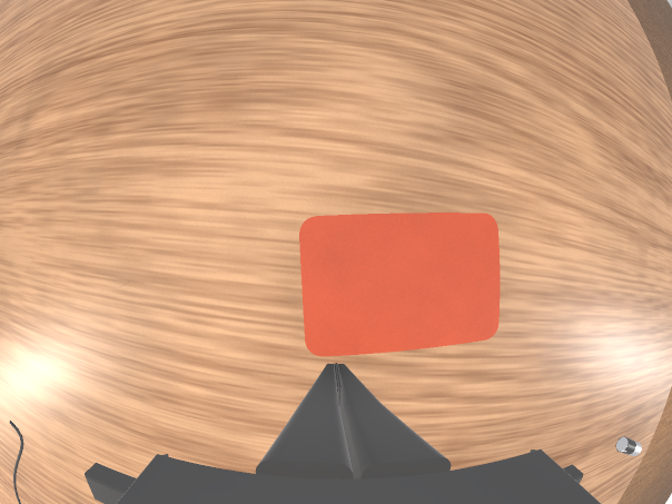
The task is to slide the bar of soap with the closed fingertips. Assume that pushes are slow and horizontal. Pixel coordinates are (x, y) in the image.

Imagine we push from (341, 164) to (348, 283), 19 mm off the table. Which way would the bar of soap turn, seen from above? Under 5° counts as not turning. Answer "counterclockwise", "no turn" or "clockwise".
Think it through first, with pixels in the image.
In the image, it goes mostly down.
The center of mass is at (402, 280). Projected to the push's height, it's at (407, 282).
The push's line passes left of the center of mass.
Pushing down, left of the center of mass, turns it counterclockwise.
Answer: counterclockwise
